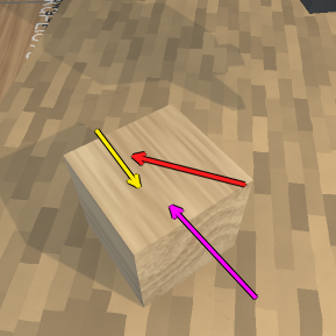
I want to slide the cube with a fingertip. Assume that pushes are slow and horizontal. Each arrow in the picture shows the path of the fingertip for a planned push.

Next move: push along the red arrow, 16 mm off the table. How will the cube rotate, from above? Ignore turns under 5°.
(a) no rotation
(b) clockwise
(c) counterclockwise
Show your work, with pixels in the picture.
The push goes from [244, 184] to [133, 156].
In the picture, it goes mostly left.
The center of mass is at [158, 204]. Projected to the push's height, it's at [159, 219].
The push's line passes above the center of mass.
Pushing left, above the center of mass, turns it counterclockwise.
Answer: c
